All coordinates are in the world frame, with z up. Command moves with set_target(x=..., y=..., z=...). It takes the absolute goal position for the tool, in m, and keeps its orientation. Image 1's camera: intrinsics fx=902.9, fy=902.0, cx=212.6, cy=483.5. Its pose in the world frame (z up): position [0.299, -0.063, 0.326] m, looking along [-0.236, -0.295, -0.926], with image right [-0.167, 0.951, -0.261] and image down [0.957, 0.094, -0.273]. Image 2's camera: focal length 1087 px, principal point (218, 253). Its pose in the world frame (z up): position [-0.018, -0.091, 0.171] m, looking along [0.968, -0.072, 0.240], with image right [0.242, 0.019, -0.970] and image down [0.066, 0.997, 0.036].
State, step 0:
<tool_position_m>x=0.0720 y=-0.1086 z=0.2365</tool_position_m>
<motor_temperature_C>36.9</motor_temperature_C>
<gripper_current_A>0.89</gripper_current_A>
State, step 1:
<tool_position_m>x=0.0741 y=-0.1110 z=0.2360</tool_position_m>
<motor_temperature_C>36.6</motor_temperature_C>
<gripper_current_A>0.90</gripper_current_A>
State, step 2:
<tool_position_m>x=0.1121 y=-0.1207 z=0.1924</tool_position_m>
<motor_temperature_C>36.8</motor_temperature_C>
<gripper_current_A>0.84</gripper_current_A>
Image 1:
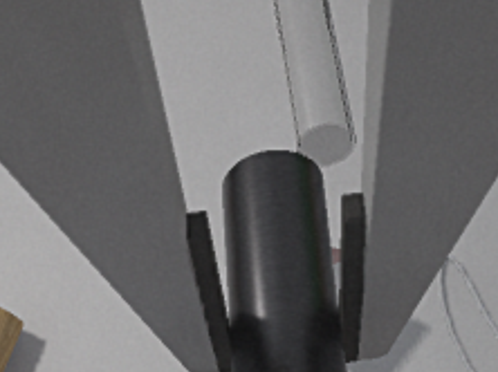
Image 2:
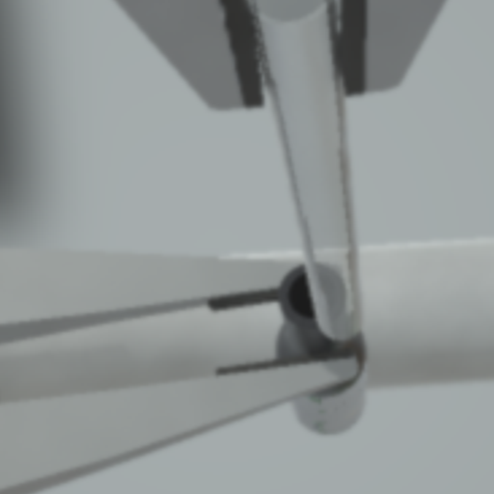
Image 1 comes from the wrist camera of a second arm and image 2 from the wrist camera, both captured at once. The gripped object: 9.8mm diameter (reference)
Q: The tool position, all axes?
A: x=0.1121 y=-0.1207 z=0.1924
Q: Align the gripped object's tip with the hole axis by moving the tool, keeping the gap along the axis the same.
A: set_target(x=0.1133, y=-0.1288, z=0.1990)
